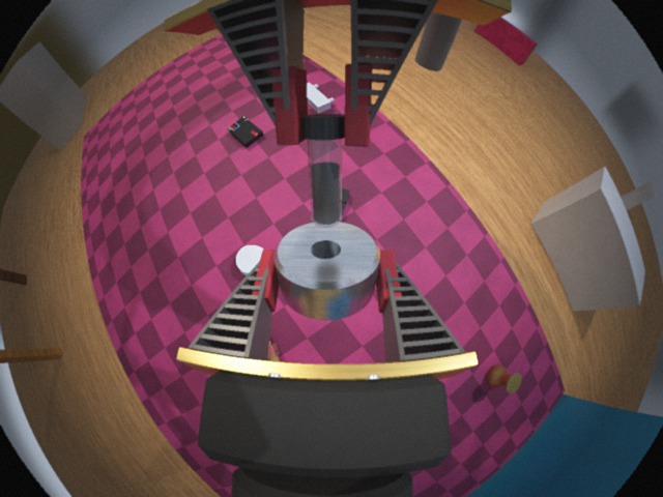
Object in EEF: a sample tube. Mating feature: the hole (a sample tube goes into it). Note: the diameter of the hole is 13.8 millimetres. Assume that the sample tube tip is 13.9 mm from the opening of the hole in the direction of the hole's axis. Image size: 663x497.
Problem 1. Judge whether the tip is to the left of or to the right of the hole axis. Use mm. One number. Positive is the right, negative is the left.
+1
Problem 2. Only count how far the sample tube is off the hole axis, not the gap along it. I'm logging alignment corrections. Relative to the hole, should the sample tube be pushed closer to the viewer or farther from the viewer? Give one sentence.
It should be pushed closer to the viewer.
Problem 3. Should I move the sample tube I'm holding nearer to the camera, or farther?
I should move it nearer.
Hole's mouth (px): (325, 249)
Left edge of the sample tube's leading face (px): (313, 220)
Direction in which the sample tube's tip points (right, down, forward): [0.01, 0.79, 0.61]
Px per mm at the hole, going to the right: 2.2
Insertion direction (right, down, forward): [0.01, 0.79, 0.61]
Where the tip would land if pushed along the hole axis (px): (327, 246)
